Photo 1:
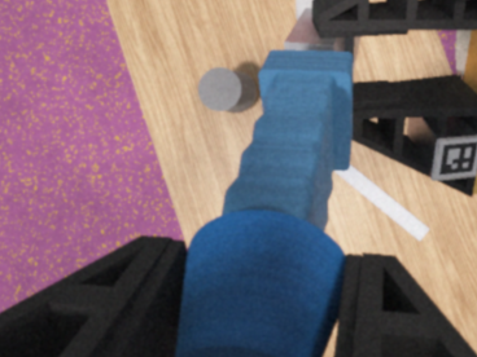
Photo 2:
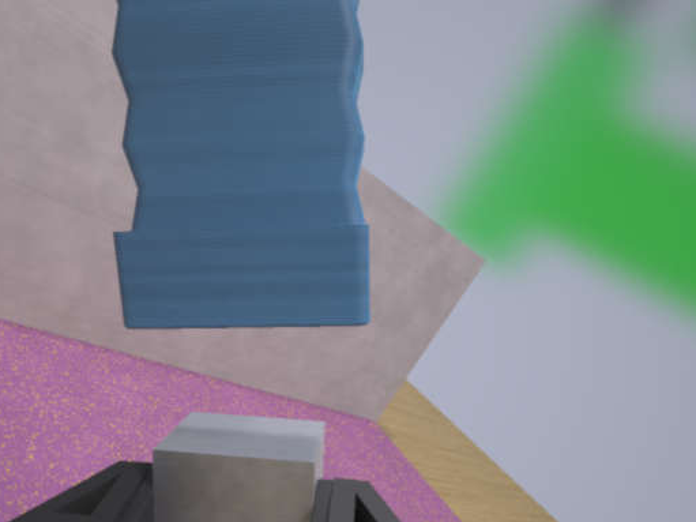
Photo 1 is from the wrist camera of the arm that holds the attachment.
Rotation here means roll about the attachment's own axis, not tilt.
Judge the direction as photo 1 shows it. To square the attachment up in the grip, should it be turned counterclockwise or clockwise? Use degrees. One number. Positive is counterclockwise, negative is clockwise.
0.1

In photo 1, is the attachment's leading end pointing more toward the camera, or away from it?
away
